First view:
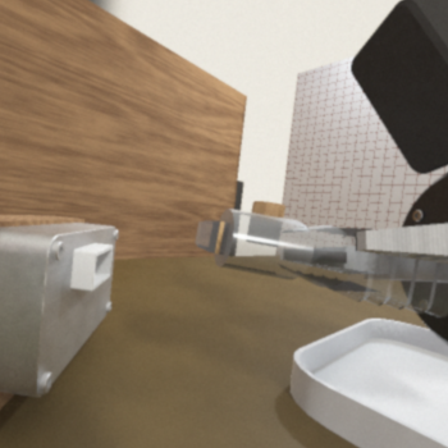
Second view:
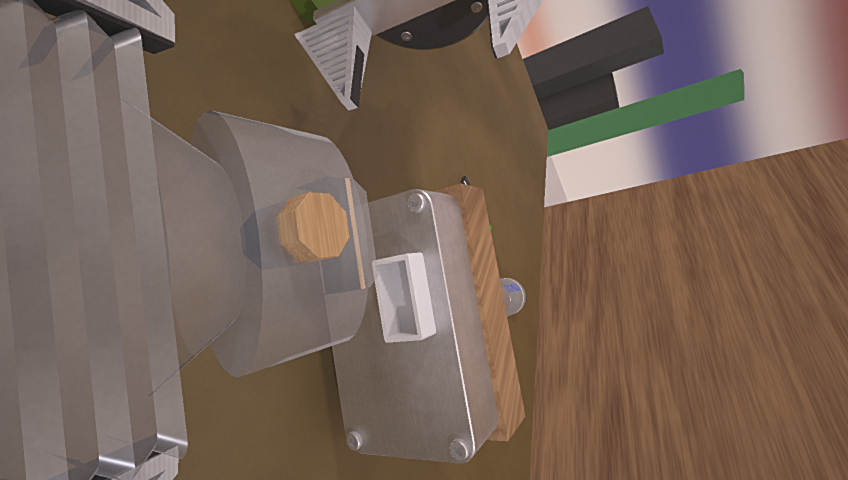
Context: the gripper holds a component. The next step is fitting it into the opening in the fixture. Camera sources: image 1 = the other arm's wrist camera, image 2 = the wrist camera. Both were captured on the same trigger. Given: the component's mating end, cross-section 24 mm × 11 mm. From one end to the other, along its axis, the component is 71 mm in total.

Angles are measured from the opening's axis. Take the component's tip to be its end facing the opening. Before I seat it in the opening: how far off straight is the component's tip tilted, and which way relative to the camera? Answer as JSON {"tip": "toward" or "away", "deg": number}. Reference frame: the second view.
{"tip": "toward", "deg": 4}
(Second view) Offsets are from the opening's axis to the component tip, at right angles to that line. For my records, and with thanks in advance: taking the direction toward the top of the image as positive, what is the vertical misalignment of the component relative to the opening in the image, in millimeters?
+19.0 mm
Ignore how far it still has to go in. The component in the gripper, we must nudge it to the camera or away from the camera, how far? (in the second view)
Away from the camera, 20.4 mm.
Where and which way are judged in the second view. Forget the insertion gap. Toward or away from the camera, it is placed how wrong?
Too much toward the camera
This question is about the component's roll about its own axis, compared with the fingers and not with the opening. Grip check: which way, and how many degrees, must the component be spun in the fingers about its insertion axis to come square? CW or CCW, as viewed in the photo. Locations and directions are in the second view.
CW 9°
